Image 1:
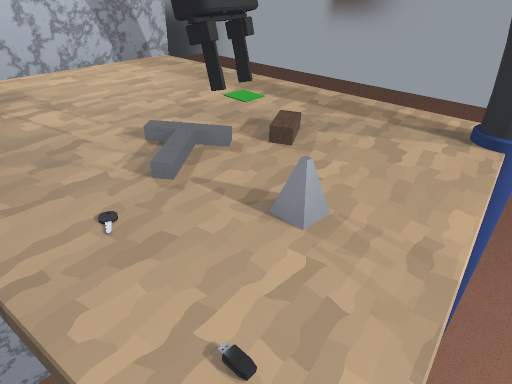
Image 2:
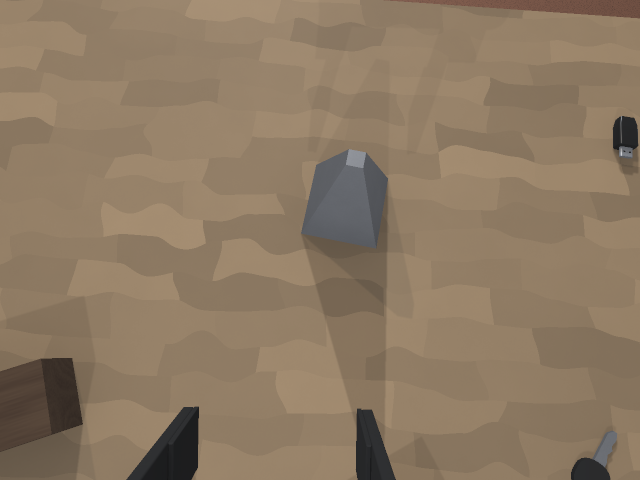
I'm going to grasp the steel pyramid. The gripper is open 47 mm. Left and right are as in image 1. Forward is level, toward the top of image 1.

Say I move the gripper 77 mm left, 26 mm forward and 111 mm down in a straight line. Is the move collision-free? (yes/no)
no
